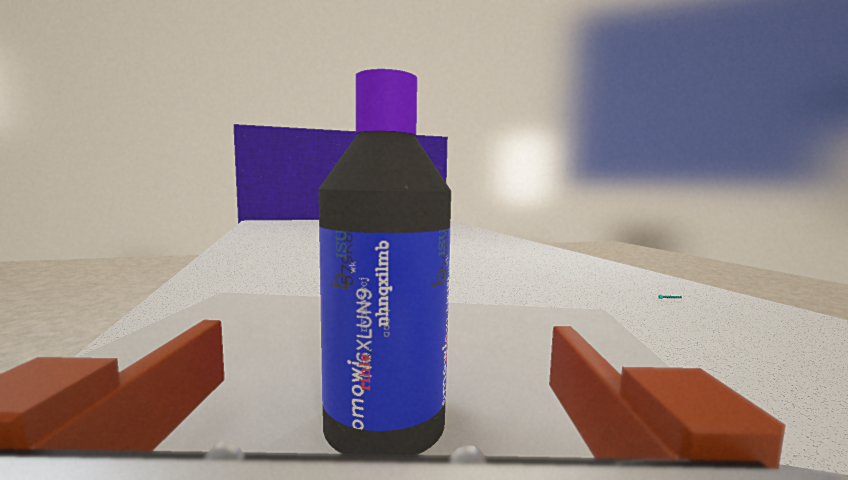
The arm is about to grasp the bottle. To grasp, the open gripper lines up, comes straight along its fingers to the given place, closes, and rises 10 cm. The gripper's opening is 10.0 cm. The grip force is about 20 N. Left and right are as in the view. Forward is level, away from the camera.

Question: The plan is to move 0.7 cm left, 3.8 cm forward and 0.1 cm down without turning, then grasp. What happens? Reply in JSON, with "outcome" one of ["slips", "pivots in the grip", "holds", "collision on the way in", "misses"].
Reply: {"outcome": "misses"}

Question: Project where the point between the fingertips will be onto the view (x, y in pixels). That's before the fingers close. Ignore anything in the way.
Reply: (379, 315)

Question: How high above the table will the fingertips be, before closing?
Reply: 6.8 cm

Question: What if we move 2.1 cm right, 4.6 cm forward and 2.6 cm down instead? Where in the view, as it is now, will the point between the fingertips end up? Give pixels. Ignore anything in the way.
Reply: (446, 364)

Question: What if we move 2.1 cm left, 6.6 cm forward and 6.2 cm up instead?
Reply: (354, 160)

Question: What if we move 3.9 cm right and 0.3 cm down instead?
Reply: (513, 362)
